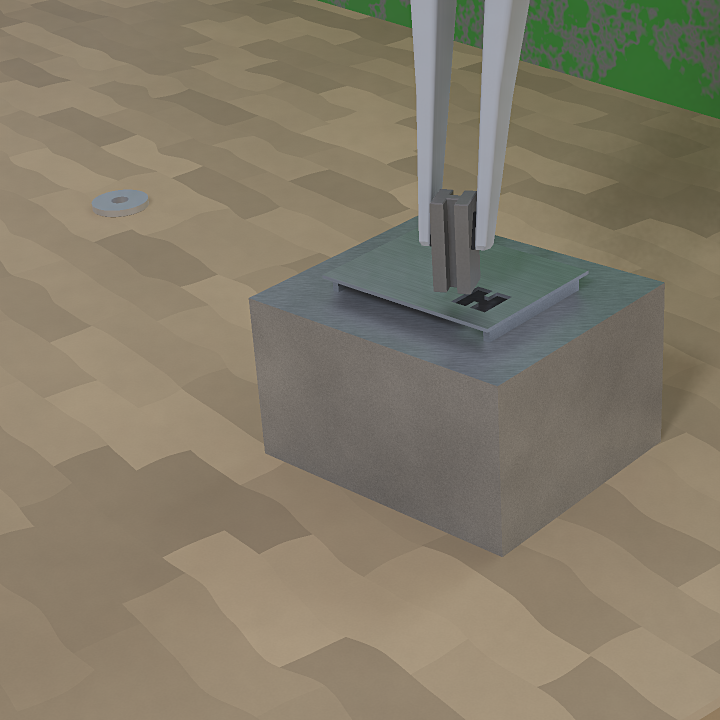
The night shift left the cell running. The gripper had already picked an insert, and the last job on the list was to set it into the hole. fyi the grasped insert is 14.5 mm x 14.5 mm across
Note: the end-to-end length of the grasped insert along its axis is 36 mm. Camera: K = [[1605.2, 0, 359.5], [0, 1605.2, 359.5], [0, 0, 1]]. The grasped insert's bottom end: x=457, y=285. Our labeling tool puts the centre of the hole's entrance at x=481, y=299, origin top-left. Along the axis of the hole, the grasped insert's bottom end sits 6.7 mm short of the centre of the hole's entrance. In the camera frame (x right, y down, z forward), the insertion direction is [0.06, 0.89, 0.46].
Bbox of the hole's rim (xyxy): [451, 287, 511, 311]
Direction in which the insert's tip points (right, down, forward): [0.06, 0.89, 0.46]
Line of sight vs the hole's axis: 65°
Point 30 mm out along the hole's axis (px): x=479, y=226
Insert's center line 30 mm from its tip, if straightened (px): x=454, y=212
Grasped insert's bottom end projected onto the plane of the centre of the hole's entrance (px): x=457, y=301
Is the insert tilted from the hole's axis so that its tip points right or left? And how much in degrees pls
0°
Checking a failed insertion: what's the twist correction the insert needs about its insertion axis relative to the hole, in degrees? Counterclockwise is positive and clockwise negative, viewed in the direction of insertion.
-25°
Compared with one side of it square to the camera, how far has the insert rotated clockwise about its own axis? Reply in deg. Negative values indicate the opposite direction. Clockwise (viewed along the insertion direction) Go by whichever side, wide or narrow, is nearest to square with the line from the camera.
16
